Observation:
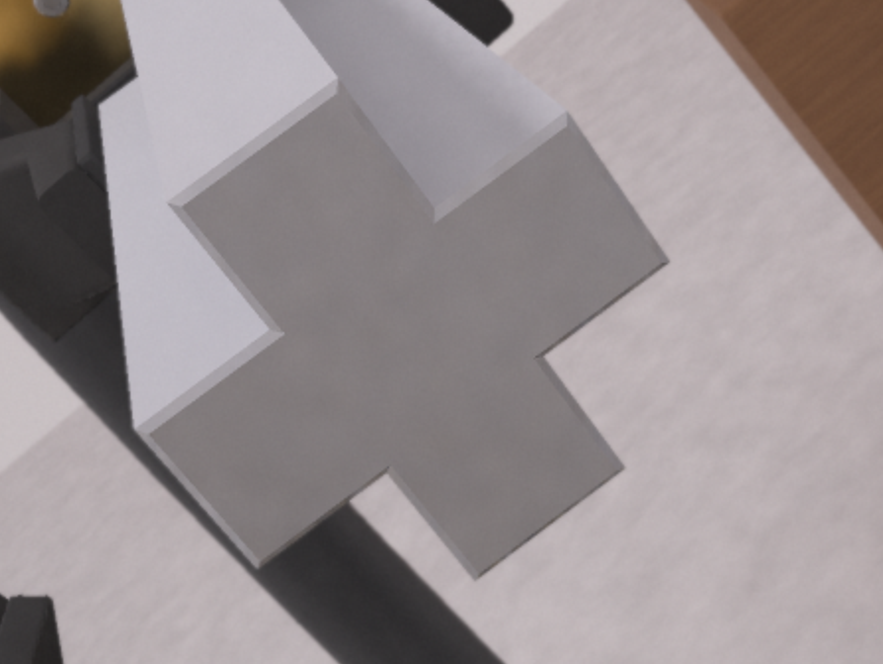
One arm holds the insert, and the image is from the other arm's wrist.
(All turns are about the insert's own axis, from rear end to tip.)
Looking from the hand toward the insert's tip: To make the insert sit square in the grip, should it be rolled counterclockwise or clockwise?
Clockwise
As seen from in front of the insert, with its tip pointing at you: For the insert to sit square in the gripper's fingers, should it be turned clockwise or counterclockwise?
Counterclockwise
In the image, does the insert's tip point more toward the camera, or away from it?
Toward
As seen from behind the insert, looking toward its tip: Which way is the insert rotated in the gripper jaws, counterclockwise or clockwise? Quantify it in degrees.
5° counterclockwise
